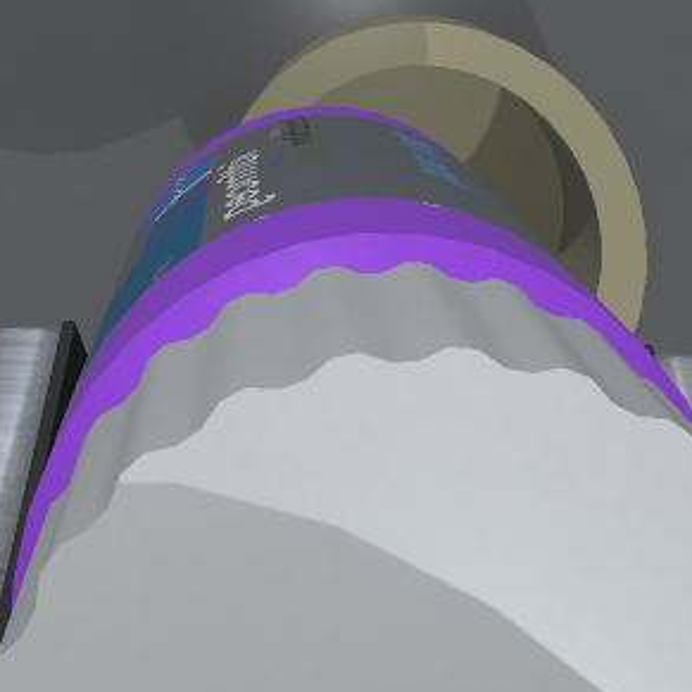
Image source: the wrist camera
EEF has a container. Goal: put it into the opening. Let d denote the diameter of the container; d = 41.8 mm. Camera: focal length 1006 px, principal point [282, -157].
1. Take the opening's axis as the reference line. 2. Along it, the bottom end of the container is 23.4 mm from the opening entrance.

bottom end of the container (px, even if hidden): [322, 308]
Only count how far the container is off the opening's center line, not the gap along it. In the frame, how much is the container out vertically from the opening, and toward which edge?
0.6 mm, toward the bottom edge
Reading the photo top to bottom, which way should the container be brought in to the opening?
Toward the top
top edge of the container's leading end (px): [322, 122]
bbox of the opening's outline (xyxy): [249, 65, 601, 429]
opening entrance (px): [423, 243]
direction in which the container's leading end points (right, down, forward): [-0.03, 0.10, 0.99]
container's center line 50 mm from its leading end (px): [390, 640]
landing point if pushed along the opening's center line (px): [328, 246]
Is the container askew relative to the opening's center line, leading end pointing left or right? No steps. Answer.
left
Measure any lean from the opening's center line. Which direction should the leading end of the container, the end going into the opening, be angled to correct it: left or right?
right
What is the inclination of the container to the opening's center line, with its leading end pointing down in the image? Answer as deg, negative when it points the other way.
-1
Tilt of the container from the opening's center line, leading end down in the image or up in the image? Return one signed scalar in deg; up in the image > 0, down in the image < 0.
+1
